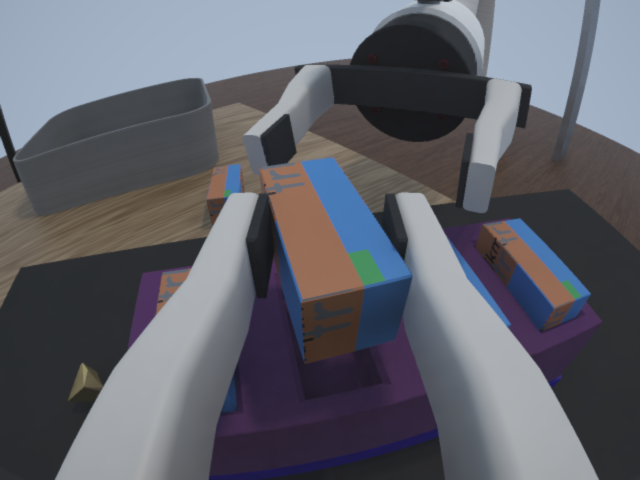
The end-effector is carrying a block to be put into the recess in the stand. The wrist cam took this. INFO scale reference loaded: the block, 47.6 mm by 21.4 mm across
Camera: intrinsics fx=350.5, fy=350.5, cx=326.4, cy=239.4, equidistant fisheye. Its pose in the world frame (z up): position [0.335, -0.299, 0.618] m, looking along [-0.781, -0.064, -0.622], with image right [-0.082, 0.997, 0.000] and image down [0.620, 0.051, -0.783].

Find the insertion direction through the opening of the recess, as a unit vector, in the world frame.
[0.00, 0.00, -1.00]
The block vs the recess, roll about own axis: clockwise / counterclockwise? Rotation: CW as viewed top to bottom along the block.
counterclockwise
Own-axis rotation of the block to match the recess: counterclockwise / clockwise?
clockwise
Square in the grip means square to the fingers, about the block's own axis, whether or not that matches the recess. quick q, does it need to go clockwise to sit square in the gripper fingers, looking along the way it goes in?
yes
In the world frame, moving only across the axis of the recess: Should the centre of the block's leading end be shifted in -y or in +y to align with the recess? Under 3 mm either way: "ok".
ok
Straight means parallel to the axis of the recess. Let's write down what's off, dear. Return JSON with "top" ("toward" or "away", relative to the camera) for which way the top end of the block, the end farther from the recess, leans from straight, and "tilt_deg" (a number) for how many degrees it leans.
{"top": "toward", "tilt_deg": 3}
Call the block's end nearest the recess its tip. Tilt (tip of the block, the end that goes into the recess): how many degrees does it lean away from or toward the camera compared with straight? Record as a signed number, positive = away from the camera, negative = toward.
3°
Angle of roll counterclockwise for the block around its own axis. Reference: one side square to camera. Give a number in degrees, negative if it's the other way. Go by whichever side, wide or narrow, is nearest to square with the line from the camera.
+17
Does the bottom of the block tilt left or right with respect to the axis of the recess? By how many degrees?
1 deg left
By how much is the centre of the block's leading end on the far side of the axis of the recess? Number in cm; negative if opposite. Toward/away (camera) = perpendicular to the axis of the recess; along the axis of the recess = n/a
-0.24
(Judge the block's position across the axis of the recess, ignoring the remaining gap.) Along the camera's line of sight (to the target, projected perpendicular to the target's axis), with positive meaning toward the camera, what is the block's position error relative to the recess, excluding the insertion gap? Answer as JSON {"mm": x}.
{"mm": 2.4}
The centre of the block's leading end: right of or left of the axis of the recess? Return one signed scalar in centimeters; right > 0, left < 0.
-0.10
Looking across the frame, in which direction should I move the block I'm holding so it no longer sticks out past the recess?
To the right.
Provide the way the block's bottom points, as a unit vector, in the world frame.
[-0.04, -0.02, -1.00]
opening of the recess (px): [324, 322]
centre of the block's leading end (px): [320, 278]
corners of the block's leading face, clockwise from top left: [265, 230], [332, 218], [394, 340], [304, 364]
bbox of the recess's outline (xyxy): [279, 266, 383, 397]
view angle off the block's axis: 43 deg
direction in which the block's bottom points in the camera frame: [-0.02, 0.75, 0.66]
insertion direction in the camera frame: [0.00, 0.78, 0.62]
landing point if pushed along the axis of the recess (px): [321, 328]
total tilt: 3 deg
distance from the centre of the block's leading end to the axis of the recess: 0.26 cm
